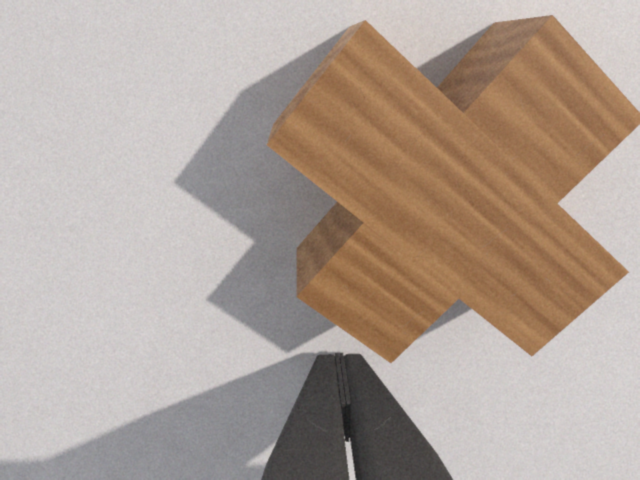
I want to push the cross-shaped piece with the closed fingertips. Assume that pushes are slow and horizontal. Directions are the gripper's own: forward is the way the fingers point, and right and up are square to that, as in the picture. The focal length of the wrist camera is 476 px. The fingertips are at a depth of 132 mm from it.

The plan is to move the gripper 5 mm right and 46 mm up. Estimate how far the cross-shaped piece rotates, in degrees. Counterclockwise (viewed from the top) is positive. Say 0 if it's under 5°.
-14
